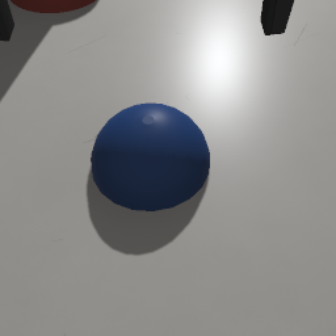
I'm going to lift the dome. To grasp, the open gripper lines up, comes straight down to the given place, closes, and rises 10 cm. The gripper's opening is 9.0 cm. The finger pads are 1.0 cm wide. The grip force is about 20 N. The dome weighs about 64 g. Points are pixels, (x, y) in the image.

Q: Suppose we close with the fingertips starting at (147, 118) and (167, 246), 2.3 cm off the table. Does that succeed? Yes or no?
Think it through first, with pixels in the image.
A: Way in: a finger hits the dome at (148, 105).
Answer: No
